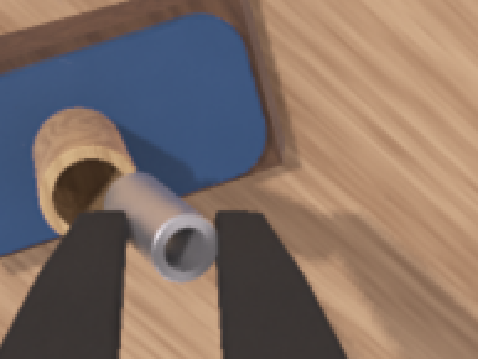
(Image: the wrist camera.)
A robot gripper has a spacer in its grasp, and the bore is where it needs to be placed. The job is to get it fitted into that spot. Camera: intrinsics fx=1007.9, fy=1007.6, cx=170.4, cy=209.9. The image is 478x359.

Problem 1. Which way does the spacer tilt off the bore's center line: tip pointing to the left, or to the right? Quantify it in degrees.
11° left
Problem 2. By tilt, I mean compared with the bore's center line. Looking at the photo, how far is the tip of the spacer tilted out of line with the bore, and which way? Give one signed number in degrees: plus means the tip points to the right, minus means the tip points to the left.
-11°
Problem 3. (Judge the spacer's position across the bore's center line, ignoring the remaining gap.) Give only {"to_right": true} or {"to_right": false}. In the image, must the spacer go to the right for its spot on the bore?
{"to_right": false}
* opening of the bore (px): (91, 195)
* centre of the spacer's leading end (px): (134, 203)
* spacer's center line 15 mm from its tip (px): (162, 228)
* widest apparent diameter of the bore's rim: 77 px
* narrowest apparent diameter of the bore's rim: 73 px
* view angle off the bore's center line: 19°
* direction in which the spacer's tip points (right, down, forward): [-0.35, -0.29, 0.89]
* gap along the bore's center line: 0.007 m
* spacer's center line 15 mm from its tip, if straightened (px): (146, 231)
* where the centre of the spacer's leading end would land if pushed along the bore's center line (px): (130, 192)
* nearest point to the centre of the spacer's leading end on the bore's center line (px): (94, 206)
